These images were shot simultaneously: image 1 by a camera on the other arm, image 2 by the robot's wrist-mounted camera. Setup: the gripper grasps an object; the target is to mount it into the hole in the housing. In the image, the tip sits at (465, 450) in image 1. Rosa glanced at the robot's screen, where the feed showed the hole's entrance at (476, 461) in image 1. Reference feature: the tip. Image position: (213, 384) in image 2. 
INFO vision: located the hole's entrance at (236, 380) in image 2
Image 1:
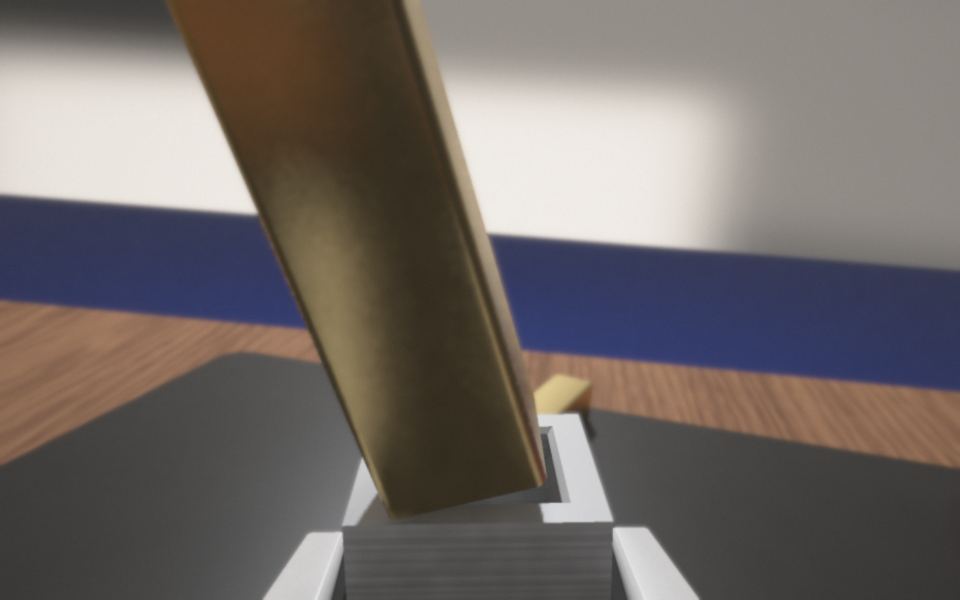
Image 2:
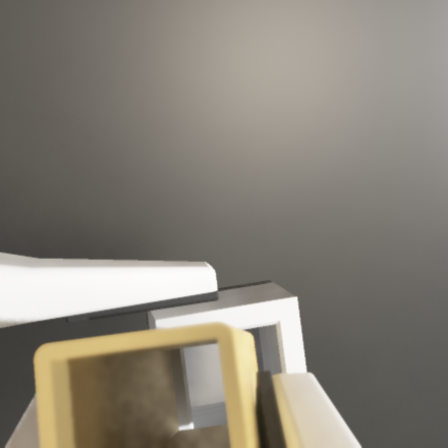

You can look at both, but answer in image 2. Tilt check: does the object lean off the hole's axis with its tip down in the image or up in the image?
down
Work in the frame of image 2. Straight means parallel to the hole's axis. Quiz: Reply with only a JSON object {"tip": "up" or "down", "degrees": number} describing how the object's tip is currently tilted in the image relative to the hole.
{"tip": "down", "degrees": 13}
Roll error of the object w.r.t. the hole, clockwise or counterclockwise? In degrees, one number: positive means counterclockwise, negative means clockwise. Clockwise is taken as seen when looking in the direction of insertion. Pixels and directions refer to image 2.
-1
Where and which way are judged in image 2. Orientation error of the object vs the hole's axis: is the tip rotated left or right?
right
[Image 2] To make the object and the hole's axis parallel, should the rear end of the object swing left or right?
right
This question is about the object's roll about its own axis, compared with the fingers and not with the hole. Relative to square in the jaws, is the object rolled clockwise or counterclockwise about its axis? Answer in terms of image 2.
counterclockwise
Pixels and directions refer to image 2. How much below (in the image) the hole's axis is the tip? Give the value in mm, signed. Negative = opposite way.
-0.7
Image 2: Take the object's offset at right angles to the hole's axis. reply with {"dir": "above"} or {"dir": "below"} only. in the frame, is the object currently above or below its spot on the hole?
{"dir": "above"}
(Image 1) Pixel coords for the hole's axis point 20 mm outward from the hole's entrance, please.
(475, 324)
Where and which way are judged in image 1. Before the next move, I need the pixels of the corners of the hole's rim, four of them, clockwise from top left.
(405, 430), (547, 428), (563, 499), (391, 502)
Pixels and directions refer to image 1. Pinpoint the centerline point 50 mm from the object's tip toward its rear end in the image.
(332, 73)
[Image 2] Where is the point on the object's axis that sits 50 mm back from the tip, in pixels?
(191, 401)
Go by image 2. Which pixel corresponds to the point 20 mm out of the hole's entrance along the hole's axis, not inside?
(257, 408)
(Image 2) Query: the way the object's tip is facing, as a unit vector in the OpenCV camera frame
[0.08, 0.24, 0.97]
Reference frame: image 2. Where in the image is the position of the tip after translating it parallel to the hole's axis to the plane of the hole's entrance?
(209, 378)
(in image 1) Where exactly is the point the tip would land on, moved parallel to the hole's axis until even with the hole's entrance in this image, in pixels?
(466, 482)
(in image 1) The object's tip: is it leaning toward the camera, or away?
away
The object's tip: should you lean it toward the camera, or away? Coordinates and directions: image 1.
toward
